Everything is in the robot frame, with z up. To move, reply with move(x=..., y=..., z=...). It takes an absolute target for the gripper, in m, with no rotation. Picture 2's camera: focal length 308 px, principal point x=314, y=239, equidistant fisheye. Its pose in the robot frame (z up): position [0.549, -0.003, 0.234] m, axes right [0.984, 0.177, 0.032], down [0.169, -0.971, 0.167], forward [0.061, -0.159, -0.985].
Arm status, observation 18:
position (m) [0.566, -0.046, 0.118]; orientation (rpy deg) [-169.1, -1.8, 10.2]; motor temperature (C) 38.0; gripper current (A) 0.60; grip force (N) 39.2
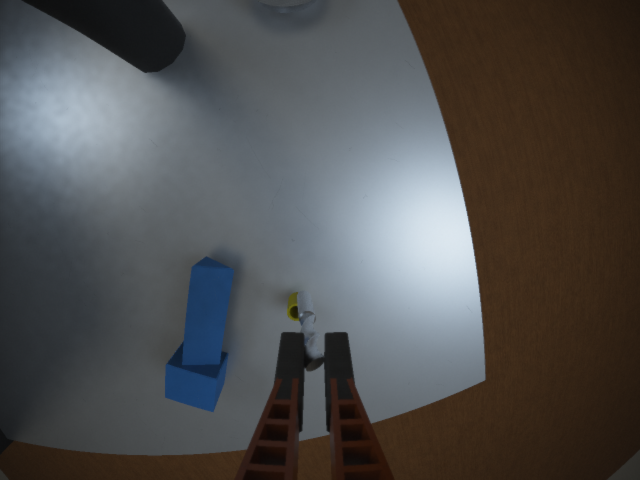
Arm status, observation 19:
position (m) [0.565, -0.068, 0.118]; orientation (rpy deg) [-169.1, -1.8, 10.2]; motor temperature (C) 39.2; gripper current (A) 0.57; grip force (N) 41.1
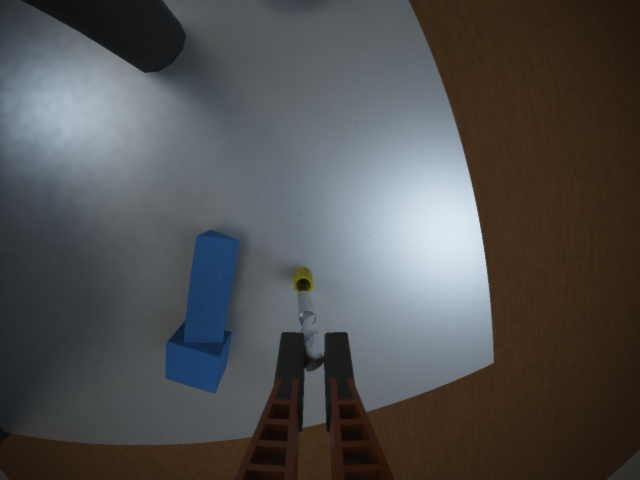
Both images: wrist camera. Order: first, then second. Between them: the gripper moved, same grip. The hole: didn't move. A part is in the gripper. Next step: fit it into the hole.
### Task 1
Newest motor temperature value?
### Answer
39.2 C
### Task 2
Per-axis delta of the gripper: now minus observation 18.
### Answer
[-0.001, -0.022, 0.000]
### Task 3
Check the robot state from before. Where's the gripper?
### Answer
[0.565, -0.068, 0.118]
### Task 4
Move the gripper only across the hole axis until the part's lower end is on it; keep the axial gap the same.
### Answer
move(x=0.564, y=-0.067, z=0.118)
